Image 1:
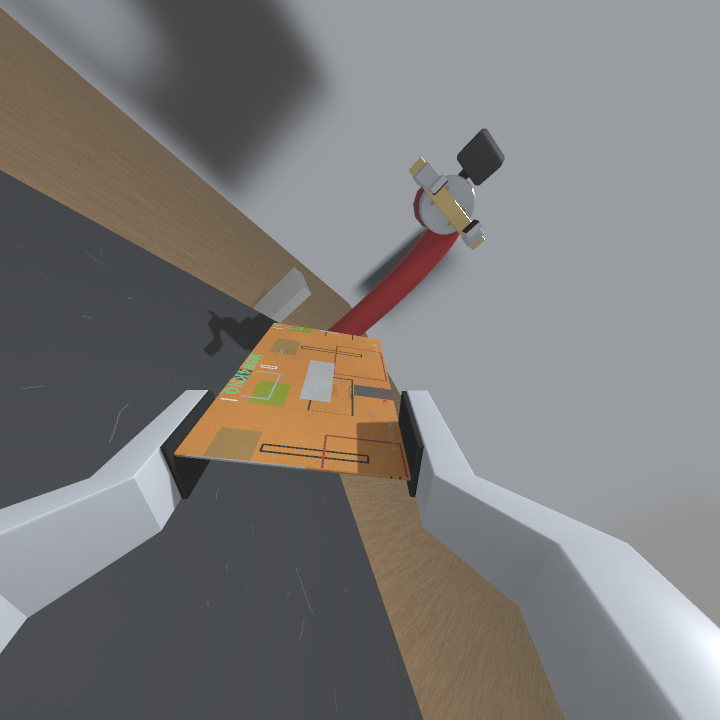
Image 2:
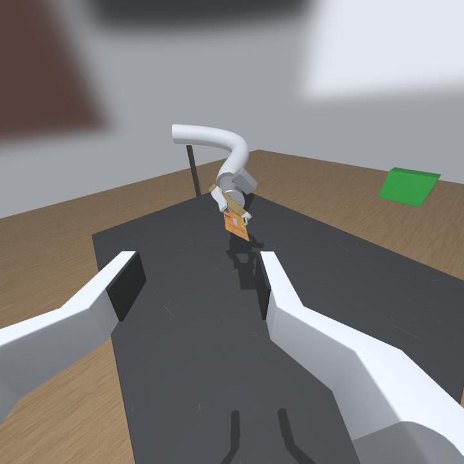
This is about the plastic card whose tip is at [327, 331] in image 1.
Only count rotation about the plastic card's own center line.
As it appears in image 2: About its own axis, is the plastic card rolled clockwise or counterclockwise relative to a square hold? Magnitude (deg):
counterclockwise, 9.2°

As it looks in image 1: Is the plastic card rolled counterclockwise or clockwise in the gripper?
clockwise
